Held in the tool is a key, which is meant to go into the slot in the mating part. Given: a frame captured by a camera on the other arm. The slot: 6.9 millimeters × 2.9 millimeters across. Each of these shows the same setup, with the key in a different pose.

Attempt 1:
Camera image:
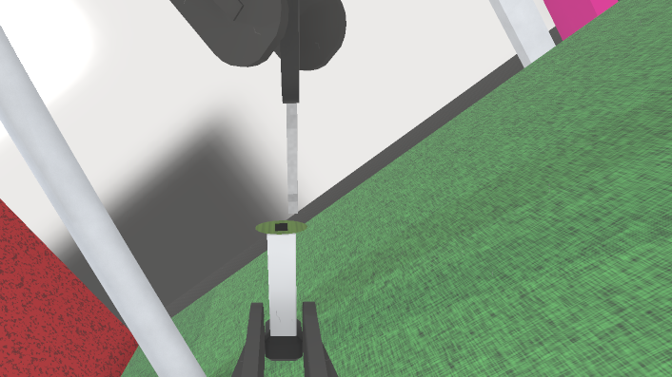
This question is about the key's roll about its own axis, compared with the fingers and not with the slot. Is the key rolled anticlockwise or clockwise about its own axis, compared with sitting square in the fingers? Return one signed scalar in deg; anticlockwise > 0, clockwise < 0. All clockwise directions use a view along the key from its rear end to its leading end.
27.9

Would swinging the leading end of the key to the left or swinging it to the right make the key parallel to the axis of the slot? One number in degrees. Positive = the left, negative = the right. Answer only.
0.2

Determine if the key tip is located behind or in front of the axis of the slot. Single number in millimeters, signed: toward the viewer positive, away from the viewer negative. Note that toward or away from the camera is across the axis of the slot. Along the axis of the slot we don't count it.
-2
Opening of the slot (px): (281, 227)
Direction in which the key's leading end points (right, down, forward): [0.05, 0.87, 0.49]

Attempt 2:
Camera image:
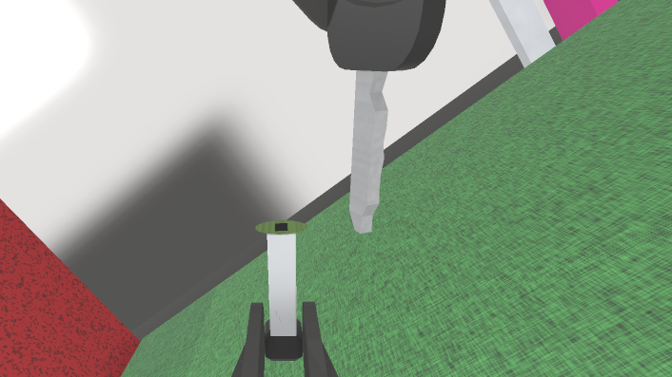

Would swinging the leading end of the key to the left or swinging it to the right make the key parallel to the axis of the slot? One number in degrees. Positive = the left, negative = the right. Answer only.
-0.4

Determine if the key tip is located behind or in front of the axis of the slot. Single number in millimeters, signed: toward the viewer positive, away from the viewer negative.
27
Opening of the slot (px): (281, 227)
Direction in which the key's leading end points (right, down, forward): [0.04, 0.90, 0.44]

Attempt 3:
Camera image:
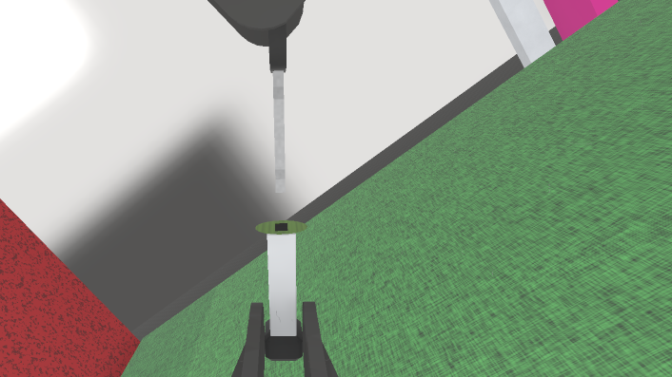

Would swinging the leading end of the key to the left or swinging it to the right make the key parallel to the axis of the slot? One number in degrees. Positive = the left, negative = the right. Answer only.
0.0

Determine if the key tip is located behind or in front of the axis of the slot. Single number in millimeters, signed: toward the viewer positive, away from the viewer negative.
0
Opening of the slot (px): (281, 227)
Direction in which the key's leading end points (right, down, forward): [0.04, 0.93, 0.36]

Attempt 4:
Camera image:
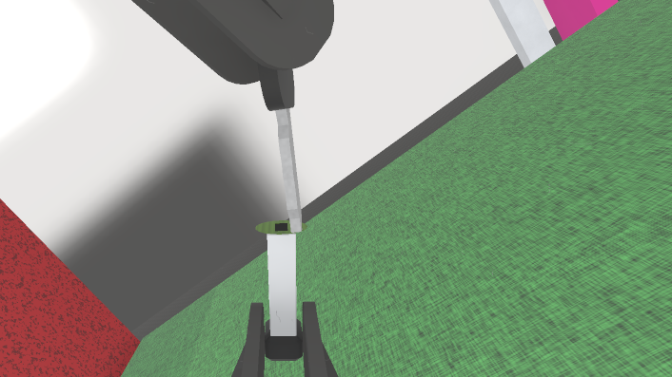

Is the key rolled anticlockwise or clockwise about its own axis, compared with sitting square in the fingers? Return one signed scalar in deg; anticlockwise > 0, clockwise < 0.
-28.9

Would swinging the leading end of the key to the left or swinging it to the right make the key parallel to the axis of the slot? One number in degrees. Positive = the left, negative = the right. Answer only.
6.1

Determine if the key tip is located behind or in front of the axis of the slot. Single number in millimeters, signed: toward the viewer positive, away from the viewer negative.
8
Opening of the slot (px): (281, 227)
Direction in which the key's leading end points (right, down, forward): [0.14, 0.93, 0.34]

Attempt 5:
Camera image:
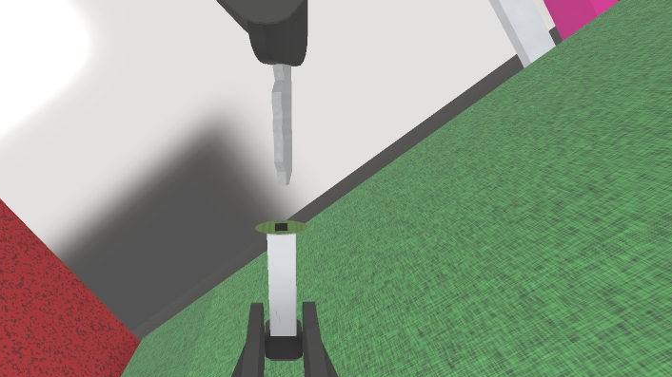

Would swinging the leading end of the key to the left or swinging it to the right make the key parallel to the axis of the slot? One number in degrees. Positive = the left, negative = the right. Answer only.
-0.1

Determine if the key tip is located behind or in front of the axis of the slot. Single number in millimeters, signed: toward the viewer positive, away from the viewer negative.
-1
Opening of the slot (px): (281, 227)
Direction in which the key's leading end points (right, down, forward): [0.03, 0.94, 0.34]

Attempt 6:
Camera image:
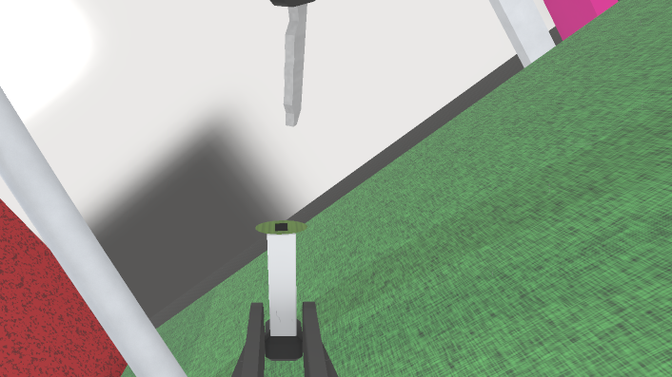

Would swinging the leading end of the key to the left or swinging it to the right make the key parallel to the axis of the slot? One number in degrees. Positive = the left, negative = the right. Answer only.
-3.2

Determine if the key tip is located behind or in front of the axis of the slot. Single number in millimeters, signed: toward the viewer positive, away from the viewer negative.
-11
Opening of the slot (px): (281, 227)
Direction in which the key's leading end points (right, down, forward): [-0.01, 0.80, 0.60]

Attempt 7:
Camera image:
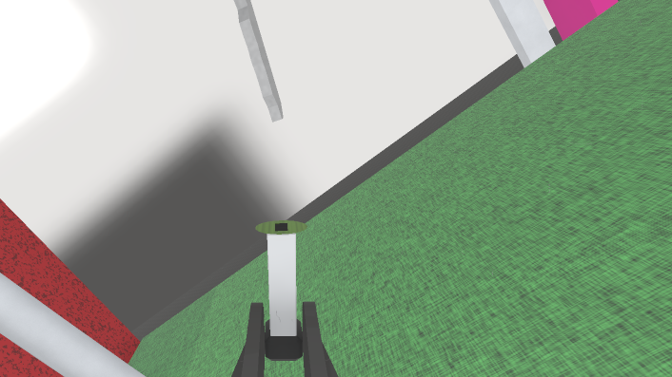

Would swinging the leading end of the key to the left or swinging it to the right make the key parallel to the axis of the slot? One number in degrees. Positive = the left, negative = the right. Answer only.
16.4

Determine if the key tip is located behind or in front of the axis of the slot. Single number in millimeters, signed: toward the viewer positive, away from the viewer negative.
0
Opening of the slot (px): (281, 227)
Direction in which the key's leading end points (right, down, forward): [0.32, 0.87, 0.38]

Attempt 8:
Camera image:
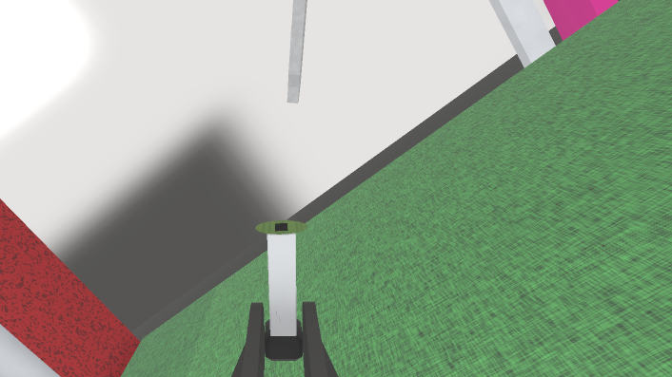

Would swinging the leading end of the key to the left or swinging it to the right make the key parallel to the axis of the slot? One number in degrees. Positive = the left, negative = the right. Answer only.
-4.9

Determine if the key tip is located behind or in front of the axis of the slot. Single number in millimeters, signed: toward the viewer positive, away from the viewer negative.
6
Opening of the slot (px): (281, 227)
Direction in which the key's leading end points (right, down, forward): [-0.04, 0.86, 0.51]
